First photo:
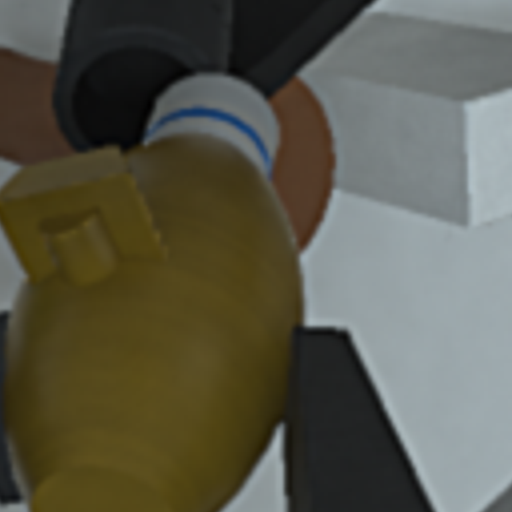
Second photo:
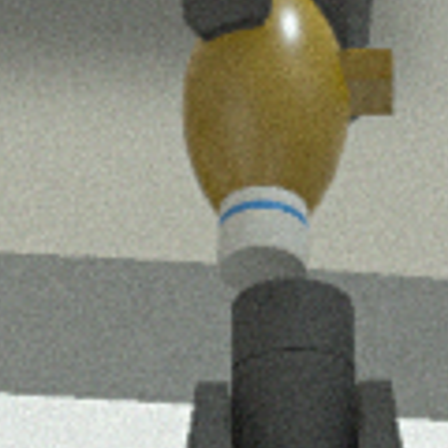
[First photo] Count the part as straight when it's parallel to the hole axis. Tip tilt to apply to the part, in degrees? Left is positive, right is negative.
+7°

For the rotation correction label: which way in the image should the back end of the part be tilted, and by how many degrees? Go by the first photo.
Right, 7°

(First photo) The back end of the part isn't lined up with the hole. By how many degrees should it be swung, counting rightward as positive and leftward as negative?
+7°

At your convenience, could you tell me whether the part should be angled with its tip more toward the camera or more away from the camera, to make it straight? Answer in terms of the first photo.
Away

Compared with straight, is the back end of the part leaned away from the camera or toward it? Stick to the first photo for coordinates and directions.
Away from the camera

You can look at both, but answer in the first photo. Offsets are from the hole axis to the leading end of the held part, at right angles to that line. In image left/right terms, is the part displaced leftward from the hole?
No

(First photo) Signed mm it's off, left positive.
-6.6 mm

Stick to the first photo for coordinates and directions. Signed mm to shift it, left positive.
6.6 mm
